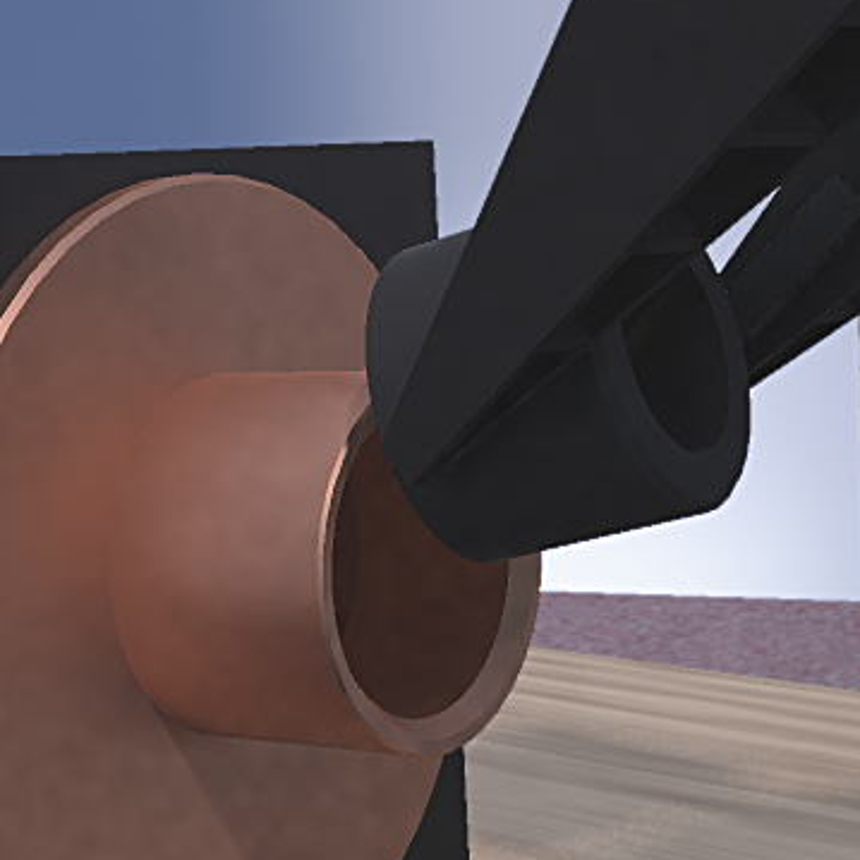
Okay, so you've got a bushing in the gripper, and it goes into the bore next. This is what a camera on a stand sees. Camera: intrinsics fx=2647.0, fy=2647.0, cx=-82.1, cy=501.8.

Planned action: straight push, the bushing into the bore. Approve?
No. Swing the bushing's rear end 13.8° down in the image and 4.4° toward the camera, pivoting on its leading end. Shift the bushing 16.3 mm down in the image and 10.3 mm away from the camera. Then slide it straight in.
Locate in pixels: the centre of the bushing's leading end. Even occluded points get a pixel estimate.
(456, 404)
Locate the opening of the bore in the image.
(438, 563)
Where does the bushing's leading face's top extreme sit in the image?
(425, 248)
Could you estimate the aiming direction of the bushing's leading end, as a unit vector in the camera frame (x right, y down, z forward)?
[-0.74, 0.22, 0.64]
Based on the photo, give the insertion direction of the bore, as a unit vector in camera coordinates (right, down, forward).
[-0.70, -0.02, 0.71]
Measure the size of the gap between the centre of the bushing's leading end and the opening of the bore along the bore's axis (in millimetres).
8.7 mm
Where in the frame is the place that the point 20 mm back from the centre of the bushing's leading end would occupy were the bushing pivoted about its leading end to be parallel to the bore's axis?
(636, 402)
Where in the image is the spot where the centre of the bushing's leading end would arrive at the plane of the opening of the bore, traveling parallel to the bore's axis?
(383, 404)
